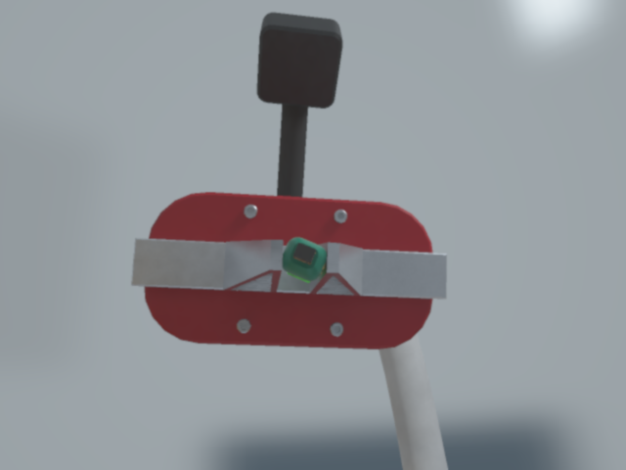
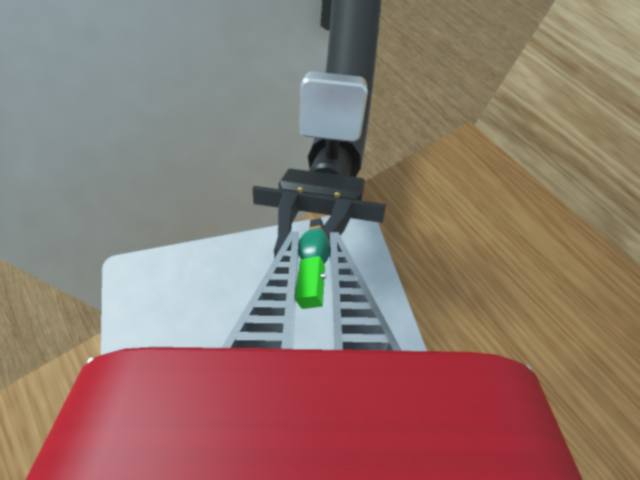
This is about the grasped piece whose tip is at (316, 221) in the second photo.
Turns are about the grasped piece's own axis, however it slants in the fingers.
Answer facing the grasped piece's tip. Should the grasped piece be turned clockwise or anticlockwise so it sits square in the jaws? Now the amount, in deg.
21° anticlockwise
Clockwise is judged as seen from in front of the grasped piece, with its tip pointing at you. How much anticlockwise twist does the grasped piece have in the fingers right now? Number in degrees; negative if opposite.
-21
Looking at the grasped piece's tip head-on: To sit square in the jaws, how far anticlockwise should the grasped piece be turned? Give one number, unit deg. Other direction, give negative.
+21
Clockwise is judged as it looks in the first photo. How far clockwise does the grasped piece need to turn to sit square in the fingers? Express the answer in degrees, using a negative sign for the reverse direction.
-21
